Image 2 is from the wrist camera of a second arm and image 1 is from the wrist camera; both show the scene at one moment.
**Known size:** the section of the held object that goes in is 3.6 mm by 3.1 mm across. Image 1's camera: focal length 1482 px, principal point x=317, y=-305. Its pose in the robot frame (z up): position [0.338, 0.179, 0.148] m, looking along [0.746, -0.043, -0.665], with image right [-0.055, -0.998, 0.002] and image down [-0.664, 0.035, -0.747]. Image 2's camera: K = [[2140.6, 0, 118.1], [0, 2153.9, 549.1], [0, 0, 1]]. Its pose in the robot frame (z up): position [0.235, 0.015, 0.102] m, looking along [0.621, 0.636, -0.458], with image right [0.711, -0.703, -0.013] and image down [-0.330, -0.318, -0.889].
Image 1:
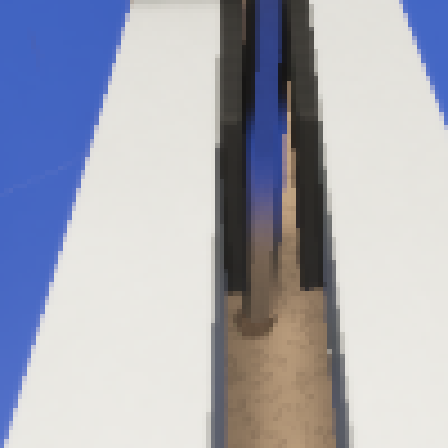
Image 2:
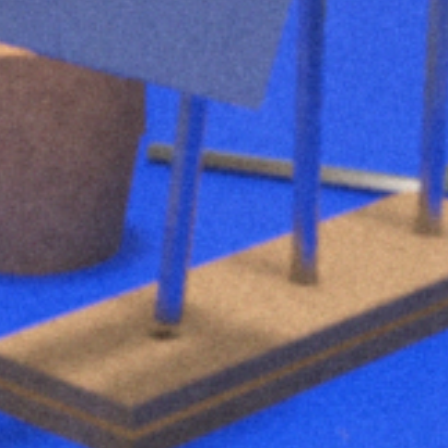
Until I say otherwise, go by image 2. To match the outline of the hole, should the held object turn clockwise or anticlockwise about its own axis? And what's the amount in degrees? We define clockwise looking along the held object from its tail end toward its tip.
Can't tell exactly from this view: somewhere between 26° clockwise and 3° anticlockwise. I'd look again from closer, or from another side.
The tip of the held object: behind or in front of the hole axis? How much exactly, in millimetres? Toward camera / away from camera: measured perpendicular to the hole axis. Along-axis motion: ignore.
0 mm
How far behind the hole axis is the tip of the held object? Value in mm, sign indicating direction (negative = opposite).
0
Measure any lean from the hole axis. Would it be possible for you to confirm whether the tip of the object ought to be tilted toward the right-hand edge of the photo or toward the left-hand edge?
It ought to be tilted toward the right-hand edge.
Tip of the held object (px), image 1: x=259, y=307
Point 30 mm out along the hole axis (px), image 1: x=245, y=149
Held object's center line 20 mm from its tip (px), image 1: x=263, y=174
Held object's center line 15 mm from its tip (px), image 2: x=182, y=198
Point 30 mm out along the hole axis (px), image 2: x=163, y=84
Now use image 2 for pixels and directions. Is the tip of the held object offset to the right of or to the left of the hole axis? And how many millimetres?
0 mm
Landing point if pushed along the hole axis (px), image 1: x=260, y=316
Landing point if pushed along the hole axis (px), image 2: x=167, y=335
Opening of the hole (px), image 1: x=255, y=317
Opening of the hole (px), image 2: x=164, y=334
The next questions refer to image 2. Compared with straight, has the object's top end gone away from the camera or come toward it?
Away
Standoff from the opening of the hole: 2 mm
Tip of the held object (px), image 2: x=167, y=322
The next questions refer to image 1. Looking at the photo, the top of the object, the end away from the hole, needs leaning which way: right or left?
left
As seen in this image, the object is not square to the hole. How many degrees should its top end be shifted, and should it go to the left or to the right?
3 degrees, to the left
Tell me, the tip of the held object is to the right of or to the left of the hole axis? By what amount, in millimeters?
0 mm
